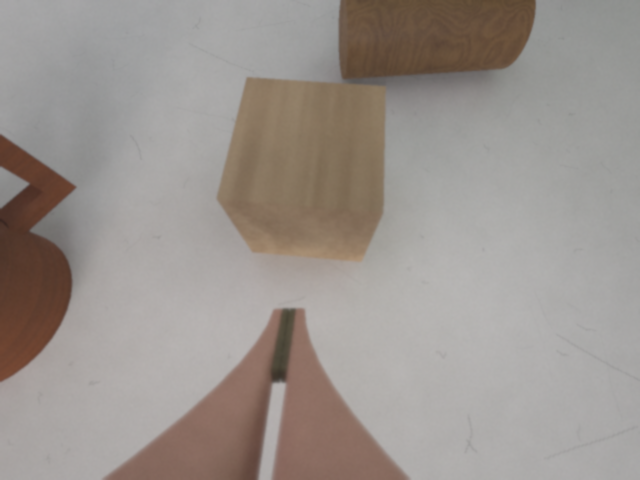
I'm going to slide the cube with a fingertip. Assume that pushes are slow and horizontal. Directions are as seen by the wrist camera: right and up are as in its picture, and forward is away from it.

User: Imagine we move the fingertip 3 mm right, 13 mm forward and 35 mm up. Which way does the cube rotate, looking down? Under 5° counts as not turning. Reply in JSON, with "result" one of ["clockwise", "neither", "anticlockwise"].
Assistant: {"result": "neither"}

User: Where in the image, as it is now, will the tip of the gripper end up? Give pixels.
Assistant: (300, 212)

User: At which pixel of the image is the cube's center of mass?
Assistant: (310, 179)

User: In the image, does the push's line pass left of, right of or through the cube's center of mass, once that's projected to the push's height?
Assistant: Through it

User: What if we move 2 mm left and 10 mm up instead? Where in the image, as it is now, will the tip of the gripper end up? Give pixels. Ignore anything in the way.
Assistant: (282, 283)

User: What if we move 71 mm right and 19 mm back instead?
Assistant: (547, 330)

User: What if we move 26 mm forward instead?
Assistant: (295, 297)

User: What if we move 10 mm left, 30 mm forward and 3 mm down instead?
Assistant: (273, 302)

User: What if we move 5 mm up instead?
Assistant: (289, 298)
